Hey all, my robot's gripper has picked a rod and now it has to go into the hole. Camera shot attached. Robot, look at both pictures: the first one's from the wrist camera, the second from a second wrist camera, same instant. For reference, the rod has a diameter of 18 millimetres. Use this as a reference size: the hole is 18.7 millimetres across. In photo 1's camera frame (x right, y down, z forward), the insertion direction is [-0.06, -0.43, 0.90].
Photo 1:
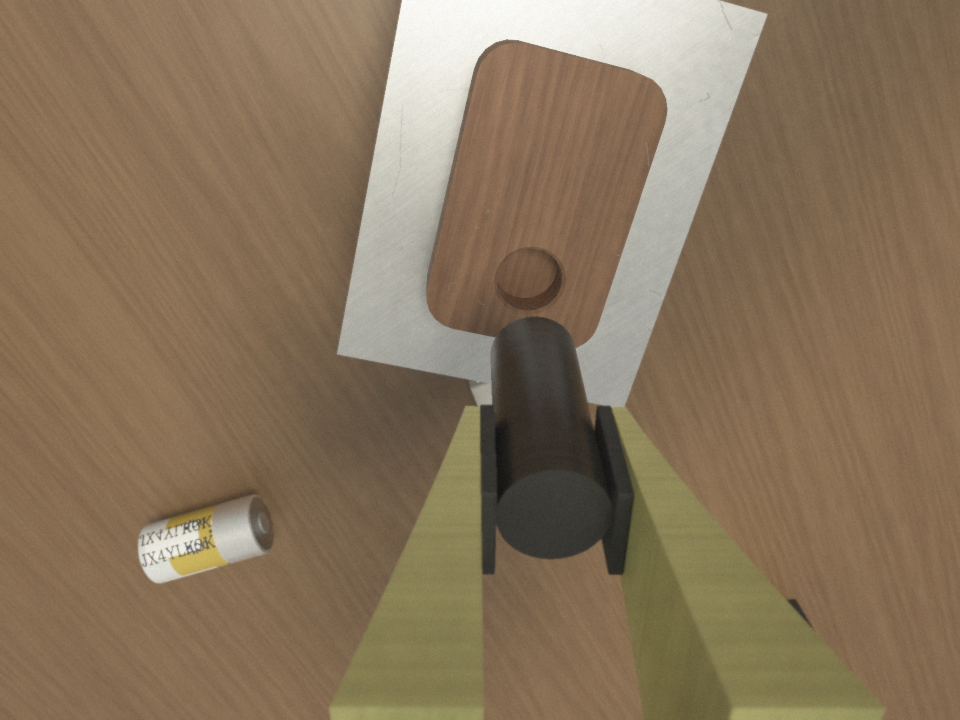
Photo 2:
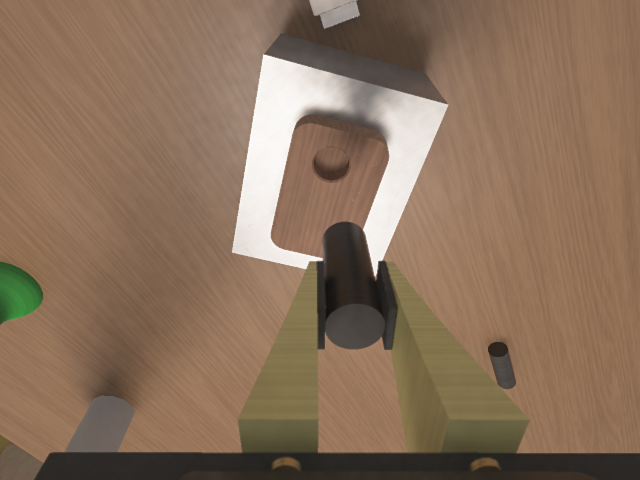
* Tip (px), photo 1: (533, 354)
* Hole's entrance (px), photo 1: (530, 281)
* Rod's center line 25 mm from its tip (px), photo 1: (541, 421)
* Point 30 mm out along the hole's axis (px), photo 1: (544, 322)
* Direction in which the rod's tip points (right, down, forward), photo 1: [0.00, -0.50, 0.87]
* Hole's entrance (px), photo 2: (331, 165)
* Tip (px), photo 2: (344, 241)
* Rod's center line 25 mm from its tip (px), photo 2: (348, 277)
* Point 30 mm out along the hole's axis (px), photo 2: (329, 192)
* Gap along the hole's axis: 61.0 mm
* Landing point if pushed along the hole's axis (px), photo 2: (343, 175)
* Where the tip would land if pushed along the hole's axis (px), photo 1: (507, 262)
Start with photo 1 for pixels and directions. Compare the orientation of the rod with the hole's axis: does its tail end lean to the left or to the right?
Left
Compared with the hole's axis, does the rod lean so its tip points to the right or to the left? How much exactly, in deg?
4 degrees right
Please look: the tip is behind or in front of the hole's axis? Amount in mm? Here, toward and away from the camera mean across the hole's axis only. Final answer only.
7.6 mm in front
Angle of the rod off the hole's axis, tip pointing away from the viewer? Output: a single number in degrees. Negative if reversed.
-3
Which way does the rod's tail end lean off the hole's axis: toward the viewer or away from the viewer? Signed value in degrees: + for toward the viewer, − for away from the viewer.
-3
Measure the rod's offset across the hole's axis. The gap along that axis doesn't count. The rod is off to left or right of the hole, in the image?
Left
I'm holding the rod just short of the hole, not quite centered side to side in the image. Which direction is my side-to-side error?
Leftward.
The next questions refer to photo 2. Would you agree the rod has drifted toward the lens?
No
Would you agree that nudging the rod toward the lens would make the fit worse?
No
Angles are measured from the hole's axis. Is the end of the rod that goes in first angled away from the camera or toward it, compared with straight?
away
